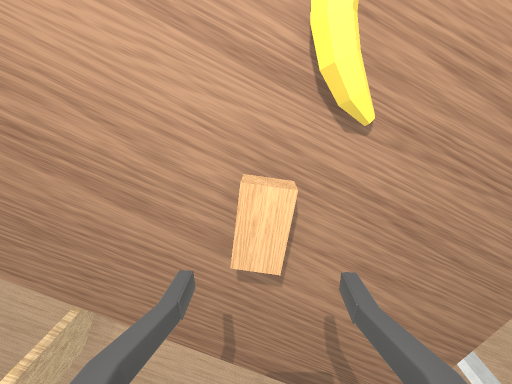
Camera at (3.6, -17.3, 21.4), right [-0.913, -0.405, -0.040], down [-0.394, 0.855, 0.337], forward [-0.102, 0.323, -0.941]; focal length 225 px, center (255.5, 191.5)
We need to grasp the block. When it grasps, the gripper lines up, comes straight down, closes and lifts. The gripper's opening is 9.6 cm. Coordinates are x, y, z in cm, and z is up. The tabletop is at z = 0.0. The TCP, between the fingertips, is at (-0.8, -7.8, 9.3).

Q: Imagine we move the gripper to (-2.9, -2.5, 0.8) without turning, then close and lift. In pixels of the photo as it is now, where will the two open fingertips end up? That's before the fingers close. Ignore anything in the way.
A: (220, 266) and (307, 267)

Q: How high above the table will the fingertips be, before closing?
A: 0.8 cm

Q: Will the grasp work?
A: No.
